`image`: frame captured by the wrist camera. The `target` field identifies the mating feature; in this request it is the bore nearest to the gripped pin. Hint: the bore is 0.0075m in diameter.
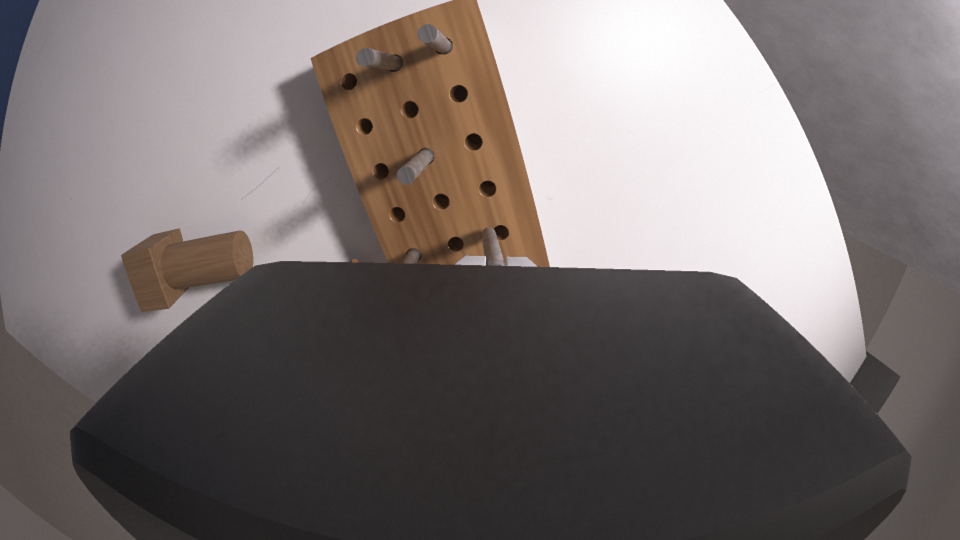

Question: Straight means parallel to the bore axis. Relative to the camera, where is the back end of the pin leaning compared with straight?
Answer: Toward the camera
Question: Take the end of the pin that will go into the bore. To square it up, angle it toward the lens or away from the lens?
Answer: Toward the lens
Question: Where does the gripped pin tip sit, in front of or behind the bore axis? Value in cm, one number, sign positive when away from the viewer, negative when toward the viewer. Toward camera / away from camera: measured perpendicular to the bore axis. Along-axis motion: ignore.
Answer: 0.0
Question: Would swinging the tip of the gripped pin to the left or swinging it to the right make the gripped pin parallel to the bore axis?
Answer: right
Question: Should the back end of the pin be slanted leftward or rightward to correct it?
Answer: It should be slanted leftward.
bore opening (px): [500, 232]
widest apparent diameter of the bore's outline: 16 px
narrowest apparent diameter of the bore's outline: 15 px
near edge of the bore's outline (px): [500, 225]
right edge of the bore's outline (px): [508, 233]
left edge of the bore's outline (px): [492, 232]
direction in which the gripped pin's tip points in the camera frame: [-0.04, -0.33, 0.94]
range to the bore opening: 17.0 cm
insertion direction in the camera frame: [0.03, -0.47, 0.88]
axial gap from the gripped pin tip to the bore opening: 0.3 cm
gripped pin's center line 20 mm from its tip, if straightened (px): [487, 253]
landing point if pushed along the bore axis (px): [488, 231]
